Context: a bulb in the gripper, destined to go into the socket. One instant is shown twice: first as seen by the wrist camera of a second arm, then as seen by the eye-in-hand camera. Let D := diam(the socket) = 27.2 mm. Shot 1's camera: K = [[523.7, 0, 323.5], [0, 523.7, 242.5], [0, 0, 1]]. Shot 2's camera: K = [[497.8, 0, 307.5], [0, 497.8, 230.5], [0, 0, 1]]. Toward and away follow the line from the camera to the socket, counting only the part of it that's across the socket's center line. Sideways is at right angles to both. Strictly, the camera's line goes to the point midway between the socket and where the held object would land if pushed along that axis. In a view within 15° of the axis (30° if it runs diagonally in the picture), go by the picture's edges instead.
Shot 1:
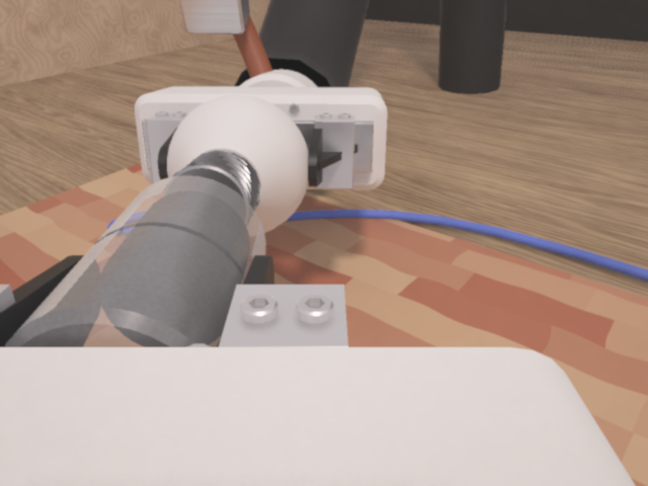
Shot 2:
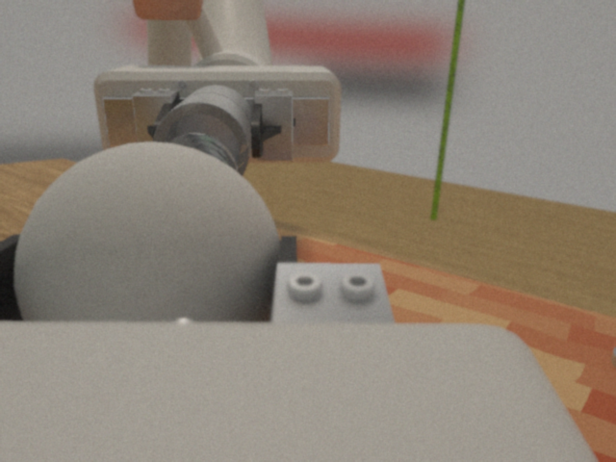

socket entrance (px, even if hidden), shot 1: (195, 242)
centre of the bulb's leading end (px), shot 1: (205, 208)
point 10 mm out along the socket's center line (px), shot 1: (203, 225)
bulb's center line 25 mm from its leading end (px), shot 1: (222, 187)
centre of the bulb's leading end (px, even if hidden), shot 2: (198, 169)
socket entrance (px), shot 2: (201, 151)
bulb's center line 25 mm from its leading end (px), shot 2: (185, 203)
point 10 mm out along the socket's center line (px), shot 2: (197, 157)
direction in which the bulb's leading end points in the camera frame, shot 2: [-0.04, -0.48, 0.88]
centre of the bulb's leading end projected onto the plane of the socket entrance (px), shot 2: (208, 152)
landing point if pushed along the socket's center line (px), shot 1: (186, 244)

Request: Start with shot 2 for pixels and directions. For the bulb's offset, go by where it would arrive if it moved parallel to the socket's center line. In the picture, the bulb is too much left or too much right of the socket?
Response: Too much right

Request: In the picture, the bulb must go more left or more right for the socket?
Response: More left

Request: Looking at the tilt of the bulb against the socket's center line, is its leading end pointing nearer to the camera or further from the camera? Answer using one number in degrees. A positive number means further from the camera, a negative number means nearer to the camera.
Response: -6.0

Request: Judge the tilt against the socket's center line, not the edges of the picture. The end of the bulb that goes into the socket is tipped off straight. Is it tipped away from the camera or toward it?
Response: toward

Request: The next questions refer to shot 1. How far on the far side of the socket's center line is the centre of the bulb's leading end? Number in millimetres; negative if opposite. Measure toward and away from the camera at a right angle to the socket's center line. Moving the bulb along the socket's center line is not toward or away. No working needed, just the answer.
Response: 1.7

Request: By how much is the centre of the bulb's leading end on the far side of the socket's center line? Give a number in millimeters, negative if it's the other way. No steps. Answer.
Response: 1.7

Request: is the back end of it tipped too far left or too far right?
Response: right

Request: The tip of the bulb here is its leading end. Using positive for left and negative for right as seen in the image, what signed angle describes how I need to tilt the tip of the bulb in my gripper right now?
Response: -4.2°
